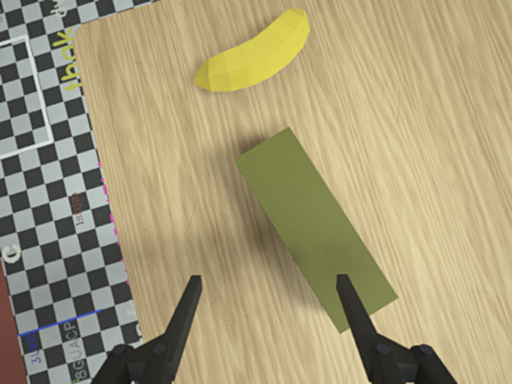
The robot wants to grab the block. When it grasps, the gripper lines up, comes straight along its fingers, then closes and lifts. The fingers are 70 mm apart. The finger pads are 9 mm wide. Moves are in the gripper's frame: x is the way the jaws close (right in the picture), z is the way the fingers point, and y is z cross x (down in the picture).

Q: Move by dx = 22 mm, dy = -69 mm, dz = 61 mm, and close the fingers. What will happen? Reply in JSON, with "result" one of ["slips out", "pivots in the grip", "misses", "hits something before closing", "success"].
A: {"result": "misses"}

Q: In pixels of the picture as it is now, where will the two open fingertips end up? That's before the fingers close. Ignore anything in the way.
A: (245, 131) and (356, 128)

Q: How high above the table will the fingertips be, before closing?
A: 49 mm

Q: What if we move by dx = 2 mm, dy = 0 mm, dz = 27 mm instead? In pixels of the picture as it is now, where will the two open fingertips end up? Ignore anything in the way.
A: (213, 255) and (329, 254)

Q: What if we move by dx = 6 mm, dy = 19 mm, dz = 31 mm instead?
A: (223, 276) and (333, 276)
